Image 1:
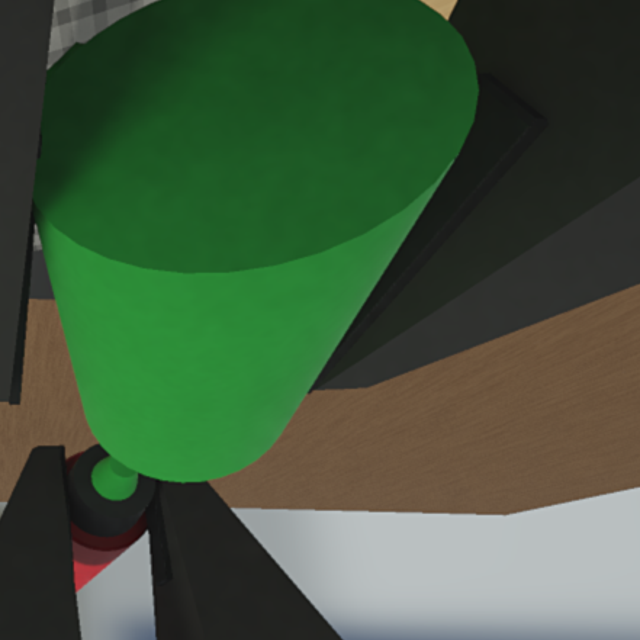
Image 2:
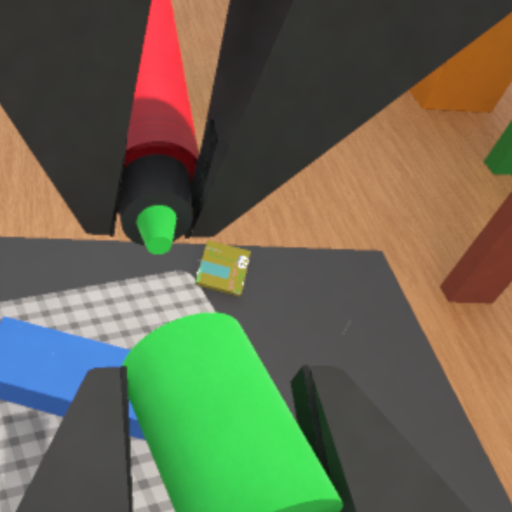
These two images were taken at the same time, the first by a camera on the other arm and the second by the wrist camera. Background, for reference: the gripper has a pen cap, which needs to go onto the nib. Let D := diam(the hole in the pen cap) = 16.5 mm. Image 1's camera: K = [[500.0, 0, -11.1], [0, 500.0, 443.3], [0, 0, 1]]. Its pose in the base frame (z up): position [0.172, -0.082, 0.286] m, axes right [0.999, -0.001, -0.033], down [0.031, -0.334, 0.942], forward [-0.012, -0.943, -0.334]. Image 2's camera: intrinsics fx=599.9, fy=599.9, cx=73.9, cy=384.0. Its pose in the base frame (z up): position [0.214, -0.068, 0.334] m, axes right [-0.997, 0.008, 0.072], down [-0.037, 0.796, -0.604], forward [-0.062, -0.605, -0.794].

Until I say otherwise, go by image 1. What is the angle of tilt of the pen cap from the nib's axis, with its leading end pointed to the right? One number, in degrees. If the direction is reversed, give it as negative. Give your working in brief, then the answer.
Leading end at (181, 389)
30 mm back along its center line: (218, 119)
If it were straight, that would be at (393, 84)
The difference has a component of 166.0 px to the left
At about 19.79 px/mm, that's 166.0 / 19.79 = 8.4 mm
Its tail end leans asin(8.4 / 30) = 16° that way, so its leading end points to the right
Answer: 16
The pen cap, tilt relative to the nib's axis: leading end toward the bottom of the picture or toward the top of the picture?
up
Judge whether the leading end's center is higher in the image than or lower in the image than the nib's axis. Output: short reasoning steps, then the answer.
Leading end at (181, 389), nib at (124, 463)
Gap along the axis ≈ 26.5 mm
Pushed straight on, it lands at (120, 477)
Its miss has a component of 13.9 px toward the bottom of the picture
Scale that way ≈ 6.12 px/mm
Offset = 13.9 / 6.12 = 2.3 mm
Answer: lower
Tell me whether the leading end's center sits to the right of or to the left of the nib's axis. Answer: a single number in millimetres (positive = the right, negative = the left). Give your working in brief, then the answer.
Leading end at (181, 389), nib at (124, 463)
Gap along the axis ≈ 26.5 mm
Pushed straight on, it lands at (120, 477)
Its miss has a component of 5.8 px to the left
Scale that way ≈ 6.49 px/mm
Offset = 5.8 / 6.49 = 0.9 mm
Answer: -0.9
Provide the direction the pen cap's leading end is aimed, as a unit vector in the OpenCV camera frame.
[0.28, 0.36, 0.89]
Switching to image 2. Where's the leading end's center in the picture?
(180, 355)
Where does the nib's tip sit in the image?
(159, 245)
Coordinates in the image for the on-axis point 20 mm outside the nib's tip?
(168, 331)
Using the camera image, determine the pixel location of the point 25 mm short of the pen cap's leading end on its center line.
(249, 496)
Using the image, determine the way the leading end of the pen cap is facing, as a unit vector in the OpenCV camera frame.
[-0.28, -0.80, 0.53]
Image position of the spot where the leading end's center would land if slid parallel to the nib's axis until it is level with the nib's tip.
(166, 236)
